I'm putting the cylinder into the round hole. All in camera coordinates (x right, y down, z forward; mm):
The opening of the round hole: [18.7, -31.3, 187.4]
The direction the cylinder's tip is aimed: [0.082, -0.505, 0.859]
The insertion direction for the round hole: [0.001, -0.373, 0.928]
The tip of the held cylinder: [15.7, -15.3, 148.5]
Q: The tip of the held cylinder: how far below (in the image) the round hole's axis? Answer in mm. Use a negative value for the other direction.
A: 0
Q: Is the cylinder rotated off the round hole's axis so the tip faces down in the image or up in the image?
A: up
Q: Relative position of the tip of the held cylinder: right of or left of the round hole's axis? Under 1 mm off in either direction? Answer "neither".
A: left
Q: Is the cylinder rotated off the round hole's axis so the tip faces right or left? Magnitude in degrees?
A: right, 5 deg
